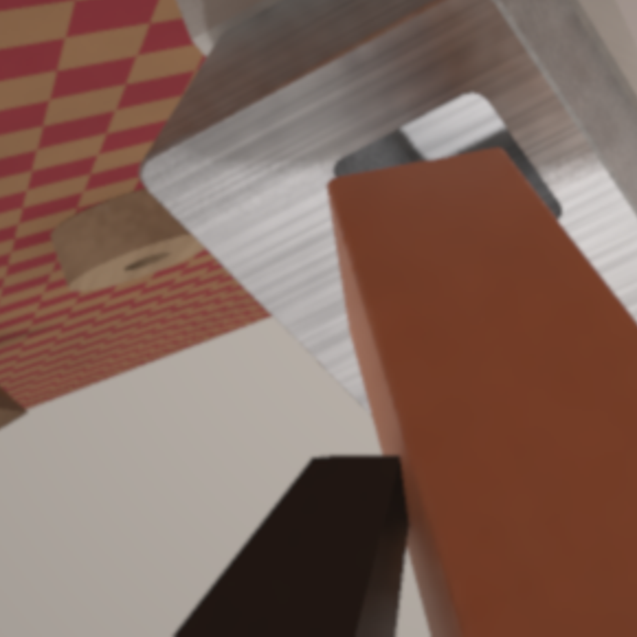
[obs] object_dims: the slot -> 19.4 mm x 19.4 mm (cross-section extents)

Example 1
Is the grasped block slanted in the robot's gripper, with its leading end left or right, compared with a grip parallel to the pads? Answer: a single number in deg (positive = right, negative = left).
-22
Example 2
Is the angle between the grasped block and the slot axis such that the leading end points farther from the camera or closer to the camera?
Farther
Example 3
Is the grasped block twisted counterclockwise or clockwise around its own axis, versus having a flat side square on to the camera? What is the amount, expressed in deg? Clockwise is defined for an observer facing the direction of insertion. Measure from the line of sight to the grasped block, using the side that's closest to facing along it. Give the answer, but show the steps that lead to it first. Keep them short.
Across its leading end, its midline runs from x=346, y=254 to x=499, y=222
Square to the camera, that would run from x=352, y=272 to x=495, y=203
So it's rolled about 16° clockwise
Answer: Clockwise, 16°
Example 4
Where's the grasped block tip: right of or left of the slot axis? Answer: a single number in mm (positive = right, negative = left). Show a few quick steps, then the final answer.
Leading end at x=425, y=237, slot at x=450, y=191
Gap along the axis ≈ 11.6 mm
Pushed straight in, it lands at x=435, y=172
Its miss has a component of 17.6 px left
Scale that way ≈ 9.15 px/mm
Offset = 17.6 / 9.15 = 1.9 mm
Answer: -1.9
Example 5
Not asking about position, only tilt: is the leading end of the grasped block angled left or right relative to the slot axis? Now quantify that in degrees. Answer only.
Left, 15°
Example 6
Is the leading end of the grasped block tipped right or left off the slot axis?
Left
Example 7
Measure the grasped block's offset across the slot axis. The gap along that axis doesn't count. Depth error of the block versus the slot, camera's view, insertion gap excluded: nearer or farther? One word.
nearer
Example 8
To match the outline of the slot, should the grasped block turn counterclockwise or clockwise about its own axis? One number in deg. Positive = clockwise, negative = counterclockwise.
-28
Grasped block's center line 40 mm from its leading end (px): x=551, y=504
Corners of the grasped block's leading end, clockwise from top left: x=335, y=182, x=493, y=153, x=505, y=287, x=357, y=322
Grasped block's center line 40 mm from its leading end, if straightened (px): x=365, y=619
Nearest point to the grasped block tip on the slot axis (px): x=441, y=258
